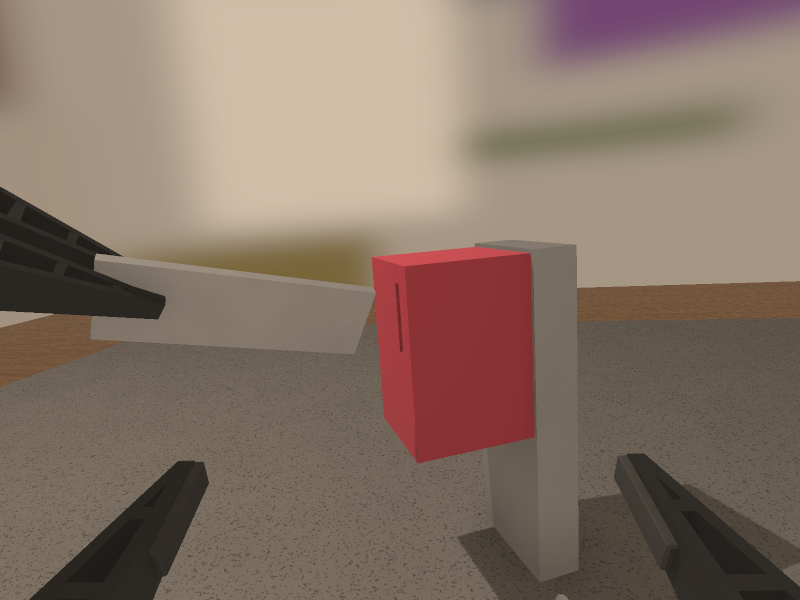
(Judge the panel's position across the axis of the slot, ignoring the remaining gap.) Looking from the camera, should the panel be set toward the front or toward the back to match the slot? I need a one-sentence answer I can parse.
It should be set toward the back.

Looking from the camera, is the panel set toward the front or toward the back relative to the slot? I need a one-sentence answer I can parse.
It is set toward the front.

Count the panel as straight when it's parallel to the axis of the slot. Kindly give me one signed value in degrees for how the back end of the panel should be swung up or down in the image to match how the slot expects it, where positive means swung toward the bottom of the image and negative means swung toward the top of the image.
+12°

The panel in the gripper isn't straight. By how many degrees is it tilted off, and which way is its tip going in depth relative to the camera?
11°, tip away from the camera

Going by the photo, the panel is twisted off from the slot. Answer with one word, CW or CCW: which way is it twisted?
CW

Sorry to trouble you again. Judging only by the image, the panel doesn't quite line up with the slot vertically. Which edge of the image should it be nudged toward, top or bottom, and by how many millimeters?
Bottom, 0.8 mm

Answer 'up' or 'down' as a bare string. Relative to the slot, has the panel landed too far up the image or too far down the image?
up
